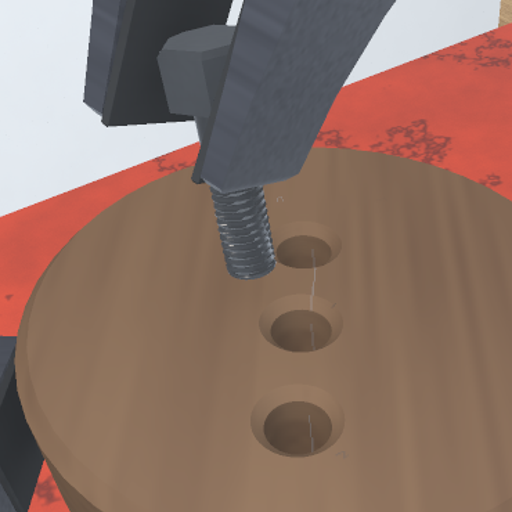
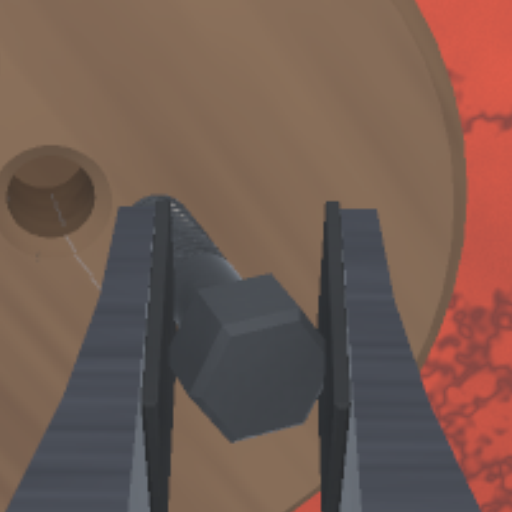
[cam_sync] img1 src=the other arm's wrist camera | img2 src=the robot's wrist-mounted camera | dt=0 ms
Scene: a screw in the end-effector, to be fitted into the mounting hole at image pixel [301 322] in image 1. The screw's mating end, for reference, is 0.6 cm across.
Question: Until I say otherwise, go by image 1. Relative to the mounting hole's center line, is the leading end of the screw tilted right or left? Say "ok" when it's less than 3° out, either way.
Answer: Right
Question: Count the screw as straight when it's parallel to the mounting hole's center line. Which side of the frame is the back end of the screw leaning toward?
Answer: Left
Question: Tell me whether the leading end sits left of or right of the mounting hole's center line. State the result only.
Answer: Left
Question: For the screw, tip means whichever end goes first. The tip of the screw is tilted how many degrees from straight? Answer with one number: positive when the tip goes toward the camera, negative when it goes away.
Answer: +9°
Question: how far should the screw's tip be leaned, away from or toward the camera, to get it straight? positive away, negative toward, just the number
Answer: +9°
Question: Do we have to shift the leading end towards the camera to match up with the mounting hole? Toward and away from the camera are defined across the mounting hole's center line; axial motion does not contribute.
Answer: Yes
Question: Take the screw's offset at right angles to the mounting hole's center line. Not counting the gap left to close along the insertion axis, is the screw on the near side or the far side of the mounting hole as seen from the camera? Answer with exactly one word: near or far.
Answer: far
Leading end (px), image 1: (251, 267)
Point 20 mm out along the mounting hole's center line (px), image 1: (299, 170)
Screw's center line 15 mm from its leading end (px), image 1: (228, 143)
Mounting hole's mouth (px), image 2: (51, 202)
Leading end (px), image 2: (154, 226)
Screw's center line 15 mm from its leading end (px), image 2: (216, 310)
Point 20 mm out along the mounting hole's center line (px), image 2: (66, 304)
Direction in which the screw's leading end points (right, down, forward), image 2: [-0.36, -0.47, 0.81]
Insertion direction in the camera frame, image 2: [-0.19, -0.43, 0.88]
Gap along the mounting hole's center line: 0.0035 m
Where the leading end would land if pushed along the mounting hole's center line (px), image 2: (149, 210)
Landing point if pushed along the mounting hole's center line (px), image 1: (253, 290)
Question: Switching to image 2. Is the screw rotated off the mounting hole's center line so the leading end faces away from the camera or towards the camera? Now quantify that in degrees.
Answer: 5° towards
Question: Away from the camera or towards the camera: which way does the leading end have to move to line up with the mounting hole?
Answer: Towards
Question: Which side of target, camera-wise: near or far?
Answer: Far.
